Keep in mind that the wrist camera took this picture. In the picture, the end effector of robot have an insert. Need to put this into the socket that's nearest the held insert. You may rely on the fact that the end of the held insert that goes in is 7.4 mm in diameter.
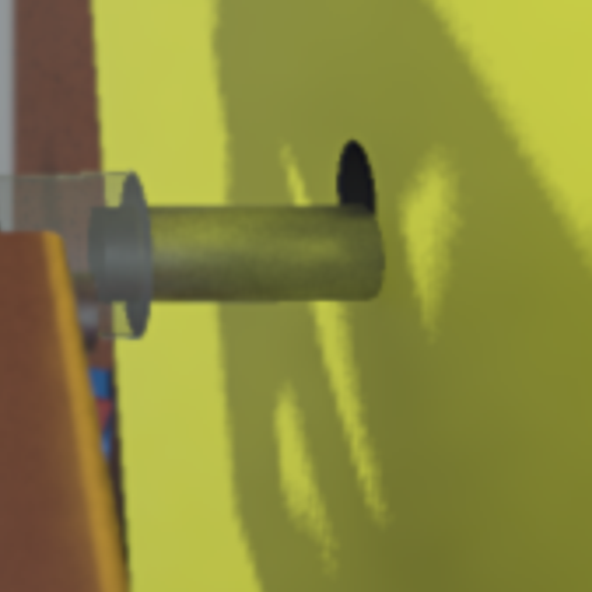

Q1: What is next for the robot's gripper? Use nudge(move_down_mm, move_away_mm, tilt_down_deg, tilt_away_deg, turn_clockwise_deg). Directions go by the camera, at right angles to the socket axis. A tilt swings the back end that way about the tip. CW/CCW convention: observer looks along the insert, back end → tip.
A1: nudge(-4.4, 2.3, 1, 1, 0)
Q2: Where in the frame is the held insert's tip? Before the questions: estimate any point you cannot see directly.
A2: (367, 252)
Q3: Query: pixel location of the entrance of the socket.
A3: (355, 196)
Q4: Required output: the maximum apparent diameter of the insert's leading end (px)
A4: 97 px
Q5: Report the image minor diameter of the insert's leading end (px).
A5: 34 px
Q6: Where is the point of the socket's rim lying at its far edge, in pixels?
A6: (338, 198)
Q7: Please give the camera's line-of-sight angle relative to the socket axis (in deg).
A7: 71°
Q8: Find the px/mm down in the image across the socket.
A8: 12.6
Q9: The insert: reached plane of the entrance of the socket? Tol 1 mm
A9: yes
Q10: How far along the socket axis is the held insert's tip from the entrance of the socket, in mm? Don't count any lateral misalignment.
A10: 0.2 mm
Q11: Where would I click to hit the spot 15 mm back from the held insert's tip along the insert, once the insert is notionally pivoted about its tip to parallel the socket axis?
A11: (175, 257)
